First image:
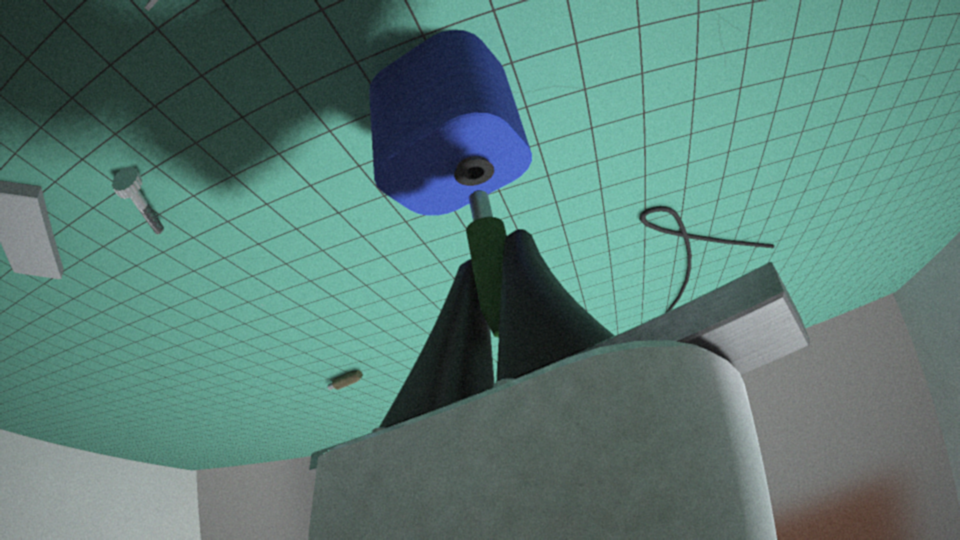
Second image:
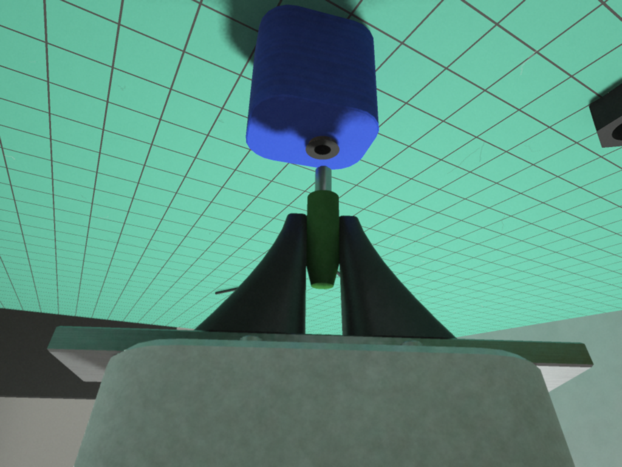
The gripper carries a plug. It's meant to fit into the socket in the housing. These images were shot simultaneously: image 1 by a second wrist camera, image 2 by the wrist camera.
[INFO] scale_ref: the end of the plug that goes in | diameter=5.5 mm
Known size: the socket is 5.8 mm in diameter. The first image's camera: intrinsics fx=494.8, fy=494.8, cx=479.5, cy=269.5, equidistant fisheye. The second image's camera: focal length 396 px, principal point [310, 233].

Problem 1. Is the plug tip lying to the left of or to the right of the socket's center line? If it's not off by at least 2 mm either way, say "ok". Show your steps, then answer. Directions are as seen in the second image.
Leading end at [323, 168], socket at [322, 149]
Gap along the axis ≈ 8.3 mm
Pushed straight in, it lands at [323, 148]
Its miss has a component of 1.1 px to the right
Scale that way ≈ 2.92 px/mm
Offset = 1.1 / 2.92 = 0.4 mm
So: ok
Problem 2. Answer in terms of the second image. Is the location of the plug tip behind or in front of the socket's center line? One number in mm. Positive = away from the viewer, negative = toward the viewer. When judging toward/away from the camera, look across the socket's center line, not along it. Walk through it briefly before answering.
The second image: leading end at [323, 168], socket at [322, 149]
The first image: leading end at [477, 194], socket at [474, 173]
Let g be the gap along the axis, d the offset away from the second image's camera, and s the offset to the right in the second image
s ≈ 0.4 mm
In the second image it looks 6.2 mm out along the axis: 0.81 g + 0.58 d = 6.2
In the first image it looks -0.3 mm across the axis (right is positive): 0.65 d + 0.76 s = -0.3
Solving: g = 8.3 mm, d = -0.9 mm
So: -0.9
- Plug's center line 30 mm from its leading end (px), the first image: [499, 293]
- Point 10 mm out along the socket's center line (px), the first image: [480, 201]
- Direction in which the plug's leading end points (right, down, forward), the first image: [-0.17, -0.87, 0.46]
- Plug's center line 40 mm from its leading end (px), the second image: [322, 285]
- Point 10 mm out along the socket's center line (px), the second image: [322, 174]
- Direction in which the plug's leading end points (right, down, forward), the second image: [0.02, -0.92, 0.40]
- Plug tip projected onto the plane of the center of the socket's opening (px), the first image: [472, 171]
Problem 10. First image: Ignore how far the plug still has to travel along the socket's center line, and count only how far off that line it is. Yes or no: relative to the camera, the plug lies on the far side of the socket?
No
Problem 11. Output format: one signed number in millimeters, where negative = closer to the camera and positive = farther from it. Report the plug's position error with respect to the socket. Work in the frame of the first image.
-1.0
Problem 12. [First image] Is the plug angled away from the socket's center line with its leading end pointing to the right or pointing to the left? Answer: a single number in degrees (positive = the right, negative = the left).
0
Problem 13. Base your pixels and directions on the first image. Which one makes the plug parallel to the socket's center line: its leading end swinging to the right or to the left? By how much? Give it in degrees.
0°
